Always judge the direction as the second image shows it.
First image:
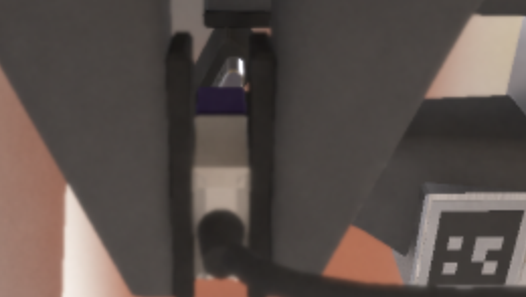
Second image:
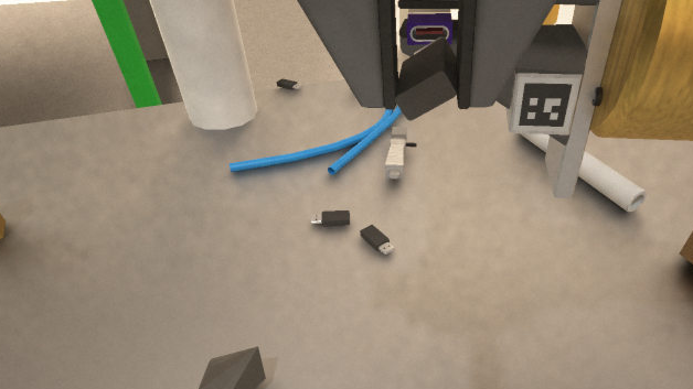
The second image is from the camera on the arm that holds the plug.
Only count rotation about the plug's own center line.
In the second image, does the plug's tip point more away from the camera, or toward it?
away
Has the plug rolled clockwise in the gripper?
no
